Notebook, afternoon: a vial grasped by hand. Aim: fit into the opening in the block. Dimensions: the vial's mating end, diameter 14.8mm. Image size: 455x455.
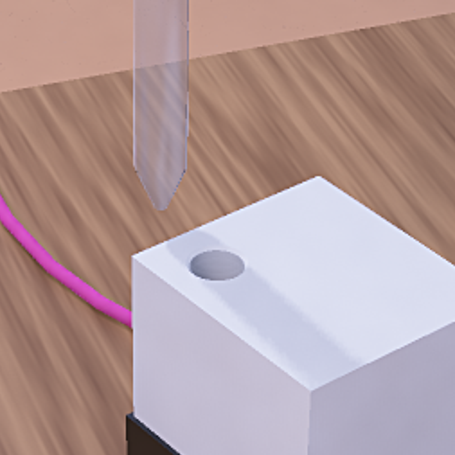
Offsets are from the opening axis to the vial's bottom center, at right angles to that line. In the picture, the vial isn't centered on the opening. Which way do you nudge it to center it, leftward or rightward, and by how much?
Rightward, 16 mm
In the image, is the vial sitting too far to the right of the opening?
No
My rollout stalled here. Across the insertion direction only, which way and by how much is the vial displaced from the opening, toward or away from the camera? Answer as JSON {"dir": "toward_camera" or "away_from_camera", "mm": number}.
{"dir": "away_from_camera", "mm": 23}
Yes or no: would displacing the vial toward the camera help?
Yes
